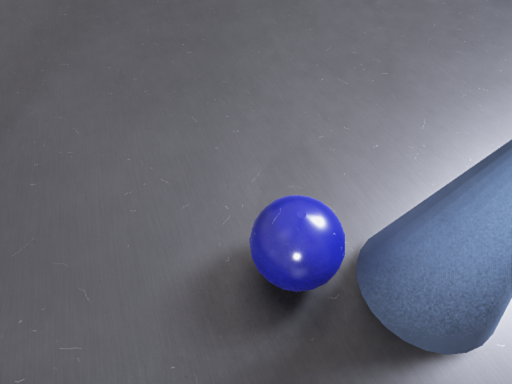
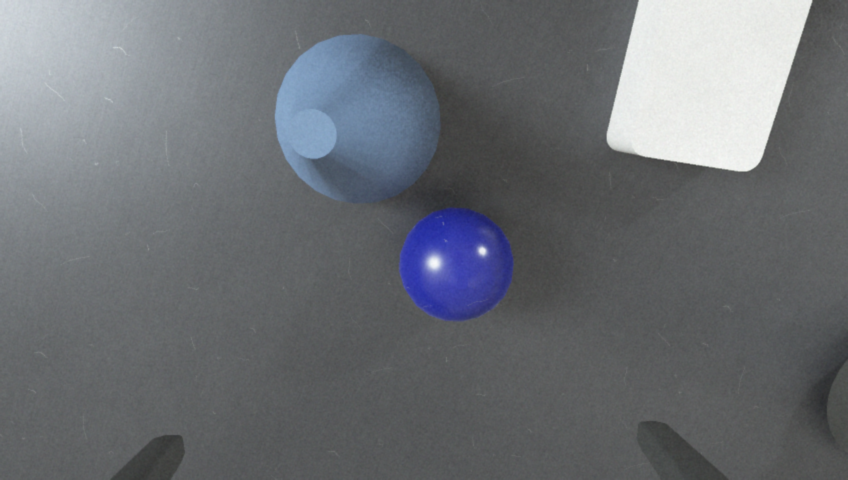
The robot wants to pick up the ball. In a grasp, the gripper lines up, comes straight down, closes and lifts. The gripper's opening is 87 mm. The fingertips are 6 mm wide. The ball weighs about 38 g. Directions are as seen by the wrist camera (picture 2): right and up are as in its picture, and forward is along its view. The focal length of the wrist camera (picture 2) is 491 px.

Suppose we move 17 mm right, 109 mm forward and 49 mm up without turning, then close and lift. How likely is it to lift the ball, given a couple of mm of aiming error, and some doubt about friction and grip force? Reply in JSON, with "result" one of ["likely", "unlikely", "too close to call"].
{"result": "unlikely"}

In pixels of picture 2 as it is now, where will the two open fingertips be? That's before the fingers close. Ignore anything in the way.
[353, 216] and [563, 212]

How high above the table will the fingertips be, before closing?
30 mm
